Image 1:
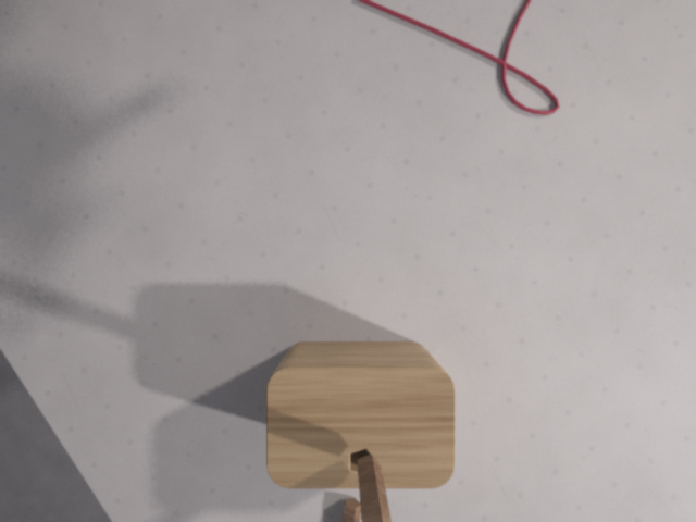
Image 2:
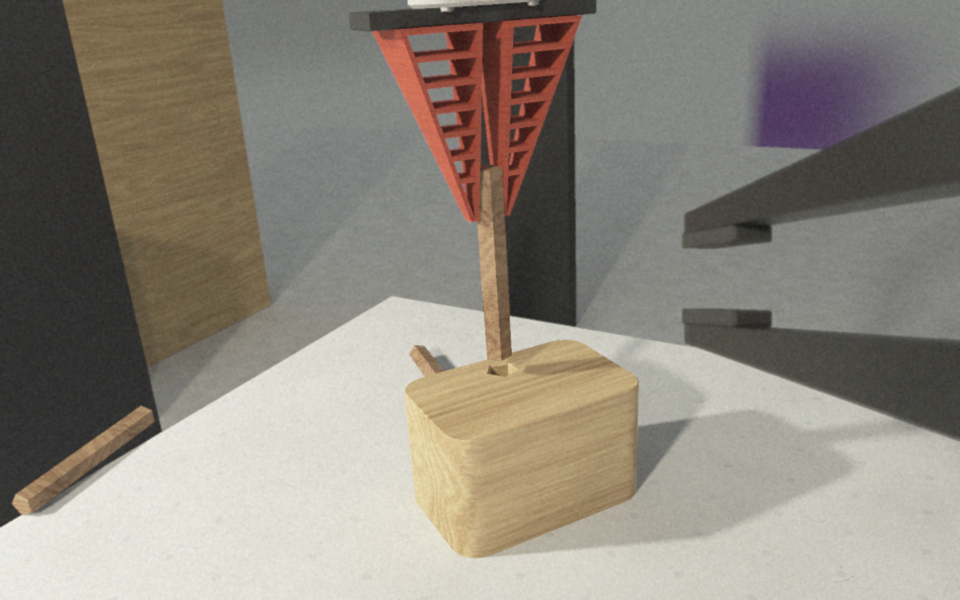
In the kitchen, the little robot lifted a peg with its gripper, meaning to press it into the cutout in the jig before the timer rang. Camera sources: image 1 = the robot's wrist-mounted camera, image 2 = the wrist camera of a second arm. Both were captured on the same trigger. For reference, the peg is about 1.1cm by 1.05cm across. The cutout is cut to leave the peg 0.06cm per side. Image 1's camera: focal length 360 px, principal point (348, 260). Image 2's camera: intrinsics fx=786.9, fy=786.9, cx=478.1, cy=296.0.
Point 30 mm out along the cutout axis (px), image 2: (498, 306)
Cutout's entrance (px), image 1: (361, 462)
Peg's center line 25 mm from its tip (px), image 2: (495, 302)
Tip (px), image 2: (498, 356)
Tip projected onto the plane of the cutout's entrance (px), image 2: (499, 374)

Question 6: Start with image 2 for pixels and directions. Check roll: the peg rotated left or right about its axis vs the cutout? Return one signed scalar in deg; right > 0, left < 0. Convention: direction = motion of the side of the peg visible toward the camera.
0.0
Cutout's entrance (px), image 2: (501, 369)
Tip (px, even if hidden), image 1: (368, 465)
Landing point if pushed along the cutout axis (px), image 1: (367, 455)
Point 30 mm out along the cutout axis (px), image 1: (364, 505)
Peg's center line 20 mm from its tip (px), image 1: (371, 494)

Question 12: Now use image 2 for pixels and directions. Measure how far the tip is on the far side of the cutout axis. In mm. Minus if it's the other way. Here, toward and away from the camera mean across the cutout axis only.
-4

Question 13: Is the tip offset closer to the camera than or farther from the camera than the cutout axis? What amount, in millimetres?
4 mm closer

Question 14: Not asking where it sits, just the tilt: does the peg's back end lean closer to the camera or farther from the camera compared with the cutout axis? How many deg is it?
0.5° closer
